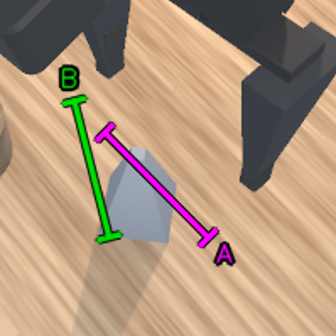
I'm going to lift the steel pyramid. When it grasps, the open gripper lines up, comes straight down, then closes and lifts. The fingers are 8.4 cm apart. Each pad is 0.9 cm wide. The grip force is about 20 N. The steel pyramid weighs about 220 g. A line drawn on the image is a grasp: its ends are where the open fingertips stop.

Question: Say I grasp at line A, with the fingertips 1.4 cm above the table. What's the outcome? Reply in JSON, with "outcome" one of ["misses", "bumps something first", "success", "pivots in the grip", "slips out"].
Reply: {"outcome": "slips out"}
